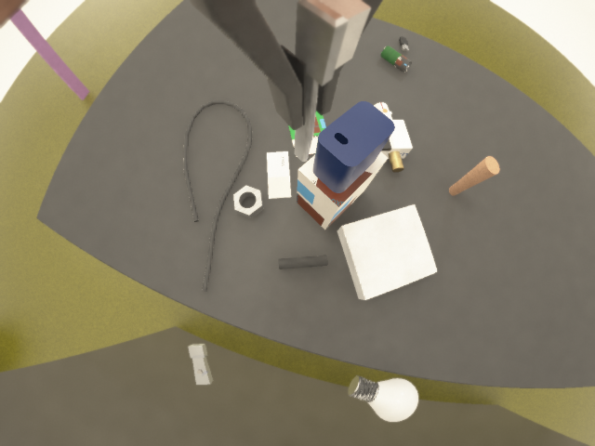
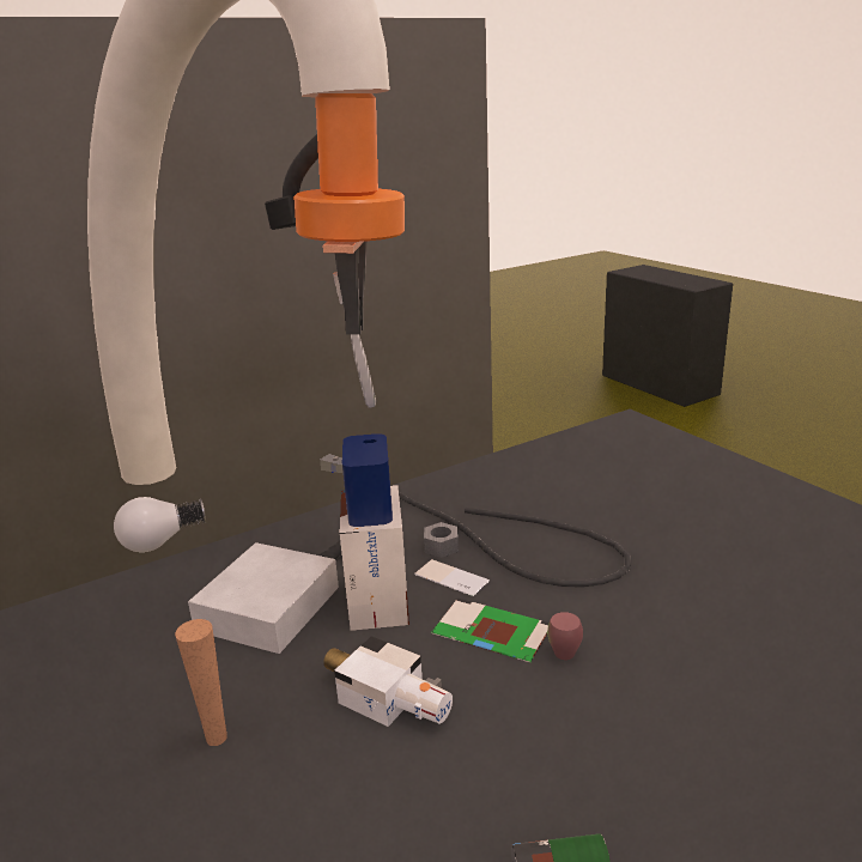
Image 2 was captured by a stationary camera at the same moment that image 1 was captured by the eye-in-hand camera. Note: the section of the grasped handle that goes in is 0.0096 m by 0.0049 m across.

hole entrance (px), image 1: x=341, y=138
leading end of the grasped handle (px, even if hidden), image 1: x=300, y=156
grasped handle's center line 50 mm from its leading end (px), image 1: x=305, y=124
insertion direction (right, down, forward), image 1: [-0.04, 0.20, 0.98]
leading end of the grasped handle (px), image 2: x=372, y=406
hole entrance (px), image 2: x=369, y=441
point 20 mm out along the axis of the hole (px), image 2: x=367, y=418
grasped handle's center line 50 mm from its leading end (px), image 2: x=358, y=349
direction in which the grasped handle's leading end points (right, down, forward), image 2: [0.20, 0.94, 0.28]
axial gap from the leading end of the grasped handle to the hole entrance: 15 mm
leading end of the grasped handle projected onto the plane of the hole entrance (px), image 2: x=373, y=423
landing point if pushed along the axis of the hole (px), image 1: x=299, y=167
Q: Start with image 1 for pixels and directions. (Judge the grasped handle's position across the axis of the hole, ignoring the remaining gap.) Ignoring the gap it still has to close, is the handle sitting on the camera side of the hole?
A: Yes
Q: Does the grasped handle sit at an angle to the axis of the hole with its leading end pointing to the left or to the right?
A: left
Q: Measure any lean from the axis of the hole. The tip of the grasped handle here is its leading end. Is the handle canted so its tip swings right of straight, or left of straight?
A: Left
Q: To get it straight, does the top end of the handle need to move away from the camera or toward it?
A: Away
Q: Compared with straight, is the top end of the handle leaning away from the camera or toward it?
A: Toward
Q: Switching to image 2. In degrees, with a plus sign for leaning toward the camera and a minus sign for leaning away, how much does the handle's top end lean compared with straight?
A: -8.1°
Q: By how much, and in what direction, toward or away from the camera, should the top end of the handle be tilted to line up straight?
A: 8.1° toward the camera
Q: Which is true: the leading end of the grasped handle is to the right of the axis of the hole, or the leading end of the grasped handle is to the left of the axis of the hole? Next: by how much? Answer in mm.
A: right, 4 mm
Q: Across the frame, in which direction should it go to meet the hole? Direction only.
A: left
